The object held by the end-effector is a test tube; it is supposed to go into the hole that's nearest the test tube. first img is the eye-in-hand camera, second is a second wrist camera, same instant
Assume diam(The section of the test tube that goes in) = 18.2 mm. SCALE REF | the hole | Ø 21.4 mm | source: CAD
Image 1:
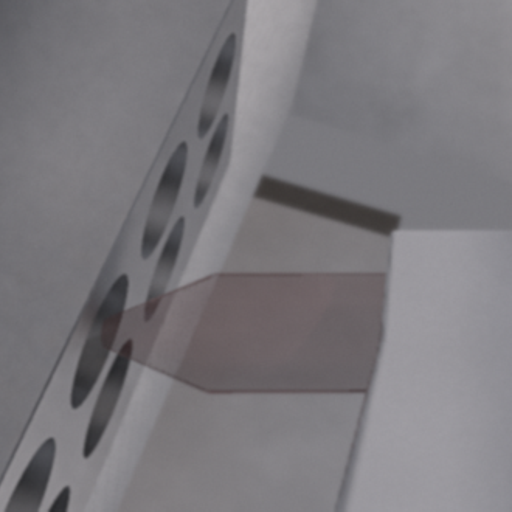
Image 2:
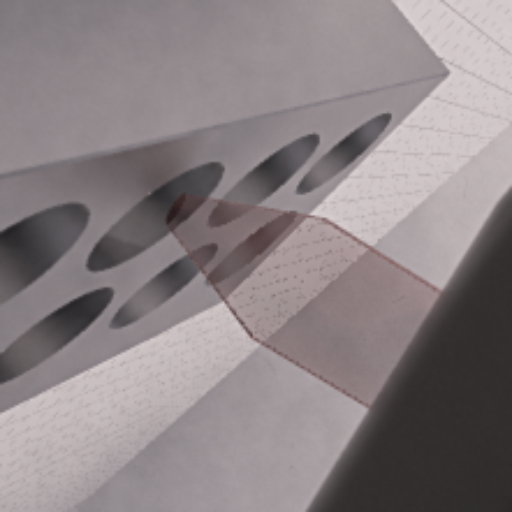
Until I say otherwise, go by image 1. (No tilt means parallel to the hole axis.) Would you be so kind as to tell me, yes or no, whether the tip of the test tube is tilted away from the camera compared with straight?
Yes
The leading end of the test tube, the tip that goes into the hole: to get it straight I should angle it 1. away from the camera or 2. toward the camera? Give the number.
2
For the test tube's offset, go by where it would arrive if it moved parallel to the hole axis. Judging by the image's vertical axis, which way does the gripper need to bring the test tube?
Down
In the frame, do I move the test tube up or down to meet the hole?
down
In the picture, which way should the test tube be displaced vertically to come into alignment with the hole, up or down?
Down
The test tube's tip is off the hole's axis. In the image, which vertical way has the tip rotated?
Down
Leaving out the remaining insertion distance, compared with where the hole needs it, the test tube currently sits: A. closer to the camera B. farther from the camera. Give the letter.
A
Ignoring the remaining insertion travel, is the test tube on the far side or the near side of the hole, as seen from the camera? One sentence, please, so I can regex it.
It is on the near side.
